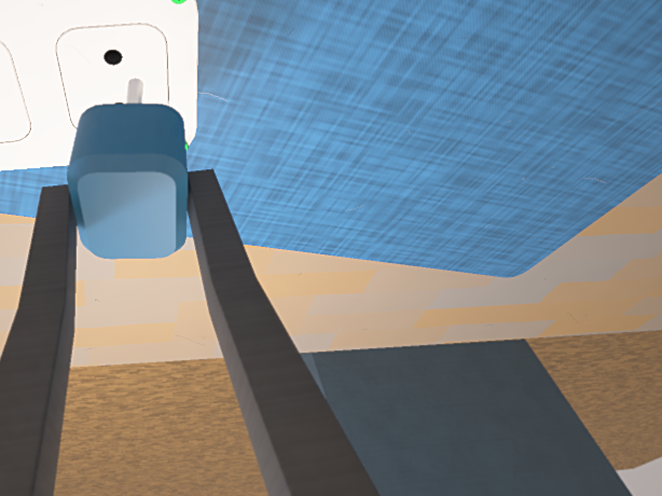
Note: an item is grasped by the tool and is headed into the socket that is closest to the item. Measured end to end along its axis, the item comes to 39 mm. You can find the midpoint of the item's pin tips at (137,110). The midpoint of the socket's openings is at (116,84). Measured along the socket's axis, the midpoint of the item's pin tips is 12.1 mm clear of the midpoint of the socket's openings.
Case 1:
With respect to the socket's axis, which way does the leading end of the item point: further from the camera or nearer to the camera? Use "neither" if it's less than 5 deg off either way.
neither
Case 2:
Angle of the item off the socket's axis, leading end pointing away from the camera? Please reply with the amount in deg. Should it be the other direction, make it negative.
0
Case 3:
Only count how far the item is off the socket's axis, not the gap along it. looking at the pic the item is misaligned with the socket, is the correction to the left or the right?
to the left
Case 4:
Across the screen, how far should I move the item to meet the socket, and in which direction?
6.0 mm to the left
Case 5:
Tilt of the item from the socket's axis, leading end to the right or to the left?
Right
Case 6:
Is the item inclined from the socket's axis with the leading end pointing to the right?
Yes
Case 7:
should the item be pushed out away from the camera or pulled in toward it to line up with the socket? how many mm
pulled in toward the camera, 1.0 mm
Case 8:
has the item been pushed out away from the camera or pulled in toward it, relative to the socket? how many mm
pushed out away from the camera, 1.0 mm
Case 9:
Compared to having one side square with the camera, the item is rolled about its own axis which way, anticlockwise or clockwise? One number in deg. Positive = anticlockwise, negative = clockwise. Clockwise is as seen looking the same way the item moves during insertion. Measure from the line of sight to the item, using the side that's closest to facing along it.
+6
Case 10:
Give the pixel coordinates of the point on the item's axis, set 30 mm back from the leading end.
(132,189)
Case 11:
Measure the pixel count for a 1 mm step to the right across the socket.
3.3
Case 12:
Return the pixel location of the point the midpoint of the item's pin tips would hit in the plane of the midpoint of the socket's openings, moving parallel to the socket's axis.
(136,86)
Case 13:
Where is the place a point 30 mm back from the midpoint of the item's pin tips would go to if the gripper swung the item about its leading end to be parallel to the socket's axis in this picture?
(142,189)
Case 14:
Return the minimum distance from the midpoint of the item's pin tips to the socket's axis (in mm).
6.1 mm
